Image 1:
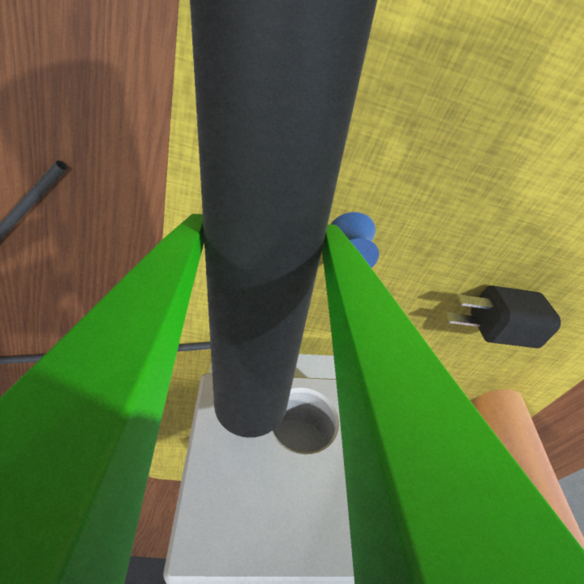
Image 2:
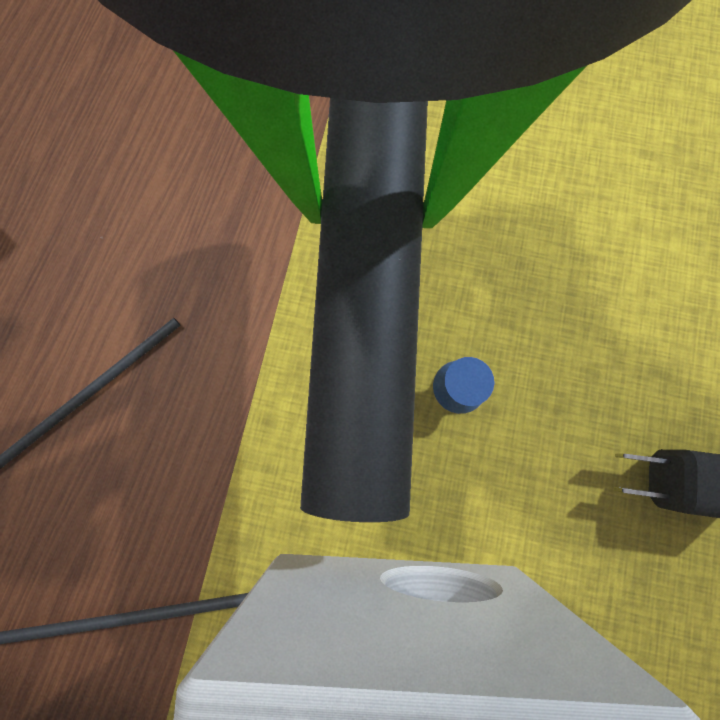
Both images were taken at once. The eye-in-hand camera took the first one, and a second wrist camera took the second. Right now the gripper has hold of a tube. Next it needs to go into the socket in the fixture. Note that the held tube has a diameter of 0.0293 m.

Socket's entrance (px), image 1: (303, 418)
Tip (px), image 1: (251, 402)
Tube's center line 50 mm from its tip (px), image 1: (257, 322)
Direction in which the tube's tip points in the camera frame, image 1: [-0.12, 0.70, 0.70]
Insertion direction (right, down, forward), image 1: [-0.11, 0.74, 0.67]
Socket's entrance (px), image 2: (440, 581)
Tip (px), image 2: (354, 509)
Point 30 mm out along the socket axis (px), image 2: (442, 467)
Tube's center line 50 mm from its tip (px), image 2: (365, 326)
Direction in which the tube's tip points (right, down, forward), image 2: [-0.06, 0.99, -0.12]
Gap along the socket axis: 17.9 mm
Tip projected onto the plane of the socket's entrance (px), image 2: (351, 581)
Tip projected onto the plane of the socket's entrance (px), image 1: (249, 424)

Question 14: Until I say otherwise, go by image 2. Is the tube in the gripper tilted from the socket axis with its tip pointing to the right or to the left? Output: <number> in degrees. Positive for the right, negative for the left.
-1

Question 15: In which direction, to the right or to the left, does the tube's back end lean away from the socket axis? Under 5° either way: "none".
none

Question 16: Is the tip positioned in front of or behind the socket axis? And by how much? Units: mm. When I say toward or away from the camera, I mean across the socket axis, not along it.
In front, 5.6 mm

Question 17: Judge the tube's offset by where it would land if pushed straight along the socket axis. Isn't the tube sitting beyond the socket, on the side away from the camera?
No

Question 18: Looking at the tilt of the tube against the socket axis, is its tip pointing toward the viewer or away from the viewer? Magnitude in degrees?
Away, 3°

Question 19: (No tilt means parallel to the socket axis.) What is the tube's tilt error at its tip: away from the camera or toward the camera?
The tip is off by 3° away from the camera.

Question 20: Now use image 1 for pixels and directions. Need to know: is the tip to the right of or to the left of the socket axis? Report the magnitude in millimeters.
Left, 23.1 mm
